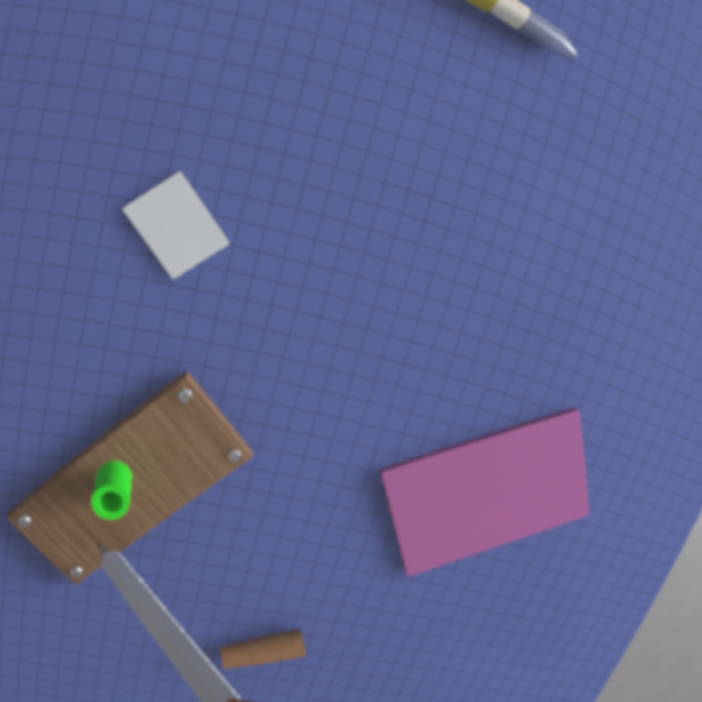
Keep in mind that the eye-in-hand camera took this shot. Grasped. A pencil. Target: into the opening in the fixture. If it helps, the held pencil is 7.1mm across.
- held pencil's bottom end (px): [97, 543]
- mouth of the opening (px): [110, 502]
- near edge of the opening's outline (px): [111, 492]
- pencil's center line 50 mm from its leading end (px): [148, 609]
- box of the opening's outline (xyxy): [99, 492, 121, 512]
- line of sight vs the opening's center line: 26 deg
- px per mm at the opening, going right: 2.8
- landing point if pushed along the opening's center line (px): [105, 488]
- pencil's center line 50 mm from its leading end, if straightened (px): [85, 639]

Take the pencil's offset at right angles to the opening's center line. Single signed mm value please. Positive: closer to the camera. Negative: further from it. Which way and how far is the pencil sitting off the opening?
5

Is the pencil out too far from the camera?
No

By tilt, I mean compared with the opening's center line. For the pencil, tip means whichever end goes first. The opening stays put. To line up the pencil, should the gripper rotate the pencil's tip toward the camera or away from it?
Rotate the tip 11° toward the camera.

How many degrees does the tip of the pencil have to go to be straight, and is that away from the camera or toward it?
11°, toward the camera

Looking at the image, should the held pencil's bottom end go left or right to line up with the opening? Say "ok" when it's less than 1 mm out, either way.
right

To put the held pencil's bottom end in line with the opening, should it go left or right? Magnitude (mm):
right, 2 mm
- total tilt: 21 deg
